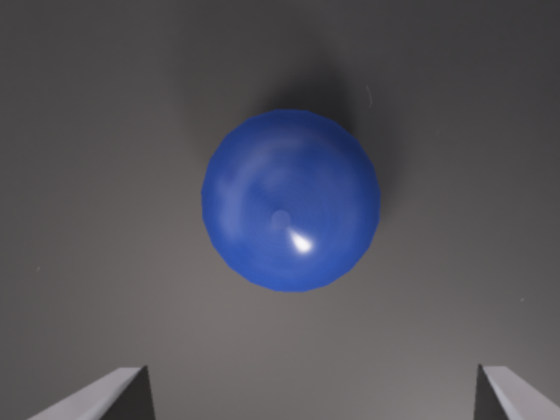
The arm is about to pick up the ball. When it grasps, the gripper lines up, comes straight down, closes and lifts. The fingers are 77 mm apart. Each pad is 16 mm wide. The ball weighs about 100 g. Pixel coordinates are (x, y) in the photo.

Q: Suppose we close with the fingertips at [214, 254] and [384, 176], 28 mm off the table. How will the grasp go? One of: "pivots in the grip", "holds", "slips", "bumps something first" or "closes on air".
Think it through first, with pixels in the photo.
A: Way in: clear.
The fingers overlap it by 41 mm from their tips.
Width at the pads: 69 mm
Once gripped, the pads press on it head-on.
Weight: about 100 g
Center of mass: [292, 203], 6 mm horizontally from the middle of where it's gripped
The pads can hold that.
Answer: holds
